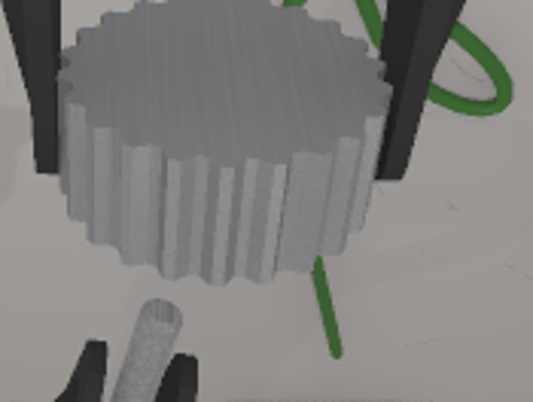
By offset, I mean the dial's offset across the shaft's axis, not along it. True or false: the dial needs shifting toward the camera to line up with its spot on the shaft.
True
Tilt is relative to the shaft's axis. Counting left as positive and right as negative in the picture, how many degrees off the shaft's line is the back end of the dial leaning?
12°
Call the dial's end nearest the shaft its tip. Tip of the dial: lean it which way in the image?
Left
